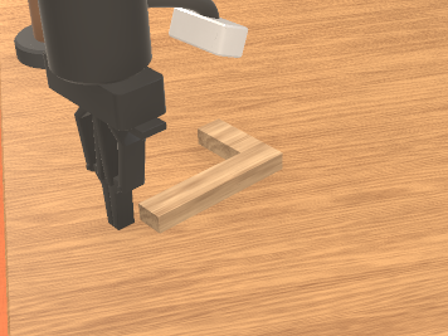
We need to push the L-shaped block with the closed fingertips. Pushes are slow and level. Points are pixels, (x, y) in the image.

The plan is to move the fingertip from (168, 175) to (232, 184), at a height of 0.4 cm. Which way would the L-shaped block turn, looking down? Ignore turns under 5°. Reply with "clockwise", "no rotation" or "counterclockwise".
counterclockwise
